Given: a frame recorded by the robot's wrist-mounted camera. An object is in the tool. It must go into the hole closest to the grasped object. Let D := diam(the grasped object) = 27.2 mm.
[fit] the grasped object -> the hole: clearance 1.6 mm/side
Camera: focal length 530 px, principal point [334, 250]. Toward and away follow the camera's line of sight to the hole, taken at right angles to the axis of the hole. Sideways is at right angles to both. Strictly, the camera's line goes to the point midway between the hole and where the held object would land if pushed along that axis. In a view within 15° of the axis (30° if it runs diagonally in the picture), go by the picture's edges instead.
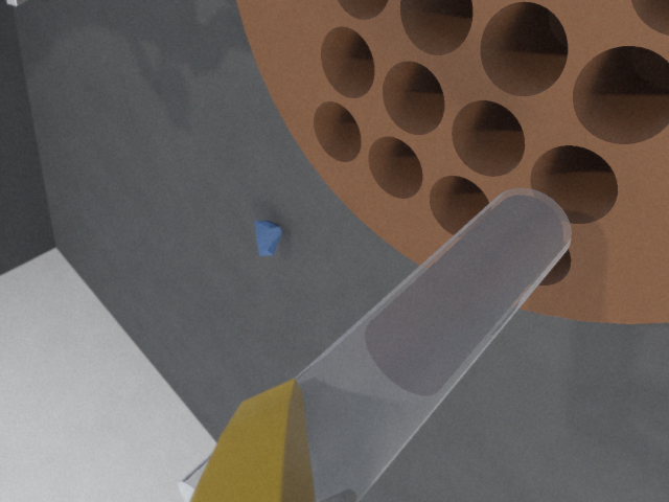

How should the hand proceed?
It's lined up and straight, so slide it straight in.

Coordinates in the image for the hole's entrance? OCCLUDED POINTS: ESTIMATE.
[571, 185]

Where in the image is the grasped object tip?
[529, 225]

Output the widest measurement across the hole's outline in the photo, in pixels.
89 px

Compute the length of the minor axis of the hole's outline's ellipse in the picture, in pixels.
76 px

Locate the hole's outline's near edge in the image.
[600, 156]

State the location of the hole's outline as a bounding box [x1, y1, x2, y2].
[530, 145, 617, 224]

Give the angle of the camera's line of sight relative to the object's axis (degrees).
38 degrees

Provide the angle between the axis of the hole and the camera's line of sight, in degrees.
33 degrees

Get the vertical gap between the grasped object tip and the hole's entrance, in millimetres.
32.8 mm

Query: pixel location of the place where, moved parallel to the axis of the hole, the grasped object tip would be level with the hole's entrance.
[570, 182]

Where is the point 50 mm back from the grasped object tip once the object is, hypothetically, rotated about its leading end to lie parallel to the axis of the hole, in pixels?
[444, 312]
